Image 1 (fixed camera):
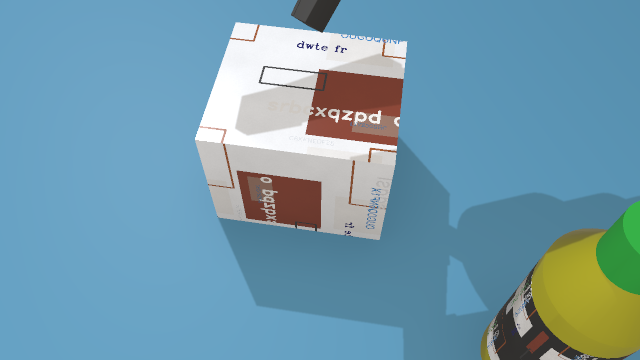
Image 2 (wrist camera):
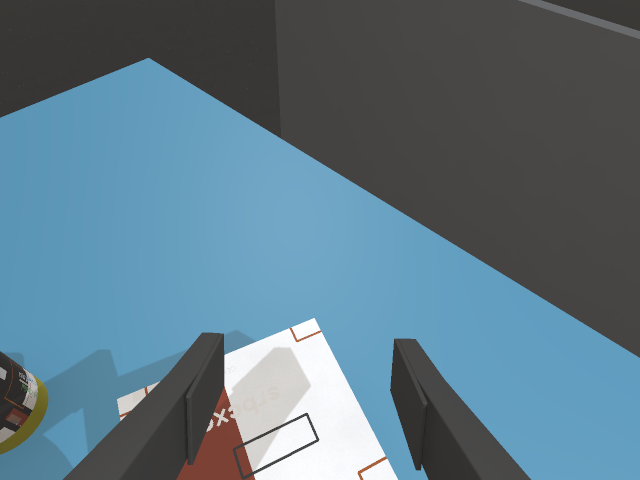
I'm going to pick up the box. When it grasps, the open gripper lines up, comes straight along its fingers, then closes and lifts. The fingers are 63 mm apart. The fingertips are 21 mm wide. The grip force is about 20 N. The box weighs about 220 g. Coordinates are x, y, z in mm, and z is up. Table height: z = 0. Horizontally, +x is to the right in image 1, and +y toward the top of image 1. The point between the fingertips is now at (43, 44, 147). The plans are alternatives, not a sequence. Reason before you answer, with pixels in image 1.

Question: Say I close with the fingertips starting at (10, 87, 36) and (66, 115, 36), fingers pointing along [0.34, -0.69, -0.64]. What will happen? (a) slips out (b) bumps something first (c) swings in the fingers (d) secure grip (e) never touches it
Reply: Open fingertips: (219, 86) and (301, 58)
Their height above the table: 36 mm
Way in: clear.
The fingers overlap it by 10 mm from their tips.
They meet a corner or a slope.
That's too steep for friction to hold.
Answer: a

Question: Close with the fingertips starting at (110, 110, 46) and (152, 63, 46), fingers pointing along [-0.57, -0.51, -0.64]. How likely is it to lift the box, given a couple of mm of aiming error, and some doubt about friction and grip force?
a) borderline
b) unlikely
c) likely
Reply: Open fingertips: (363, 53) and (430, 105)
Their height above the table: 46 mm
Way in: clear.
The fingers overlap it by 4 mm from their tips.
They meet a corner or a slope.
That's too steep for friction to hold.
Answer: b
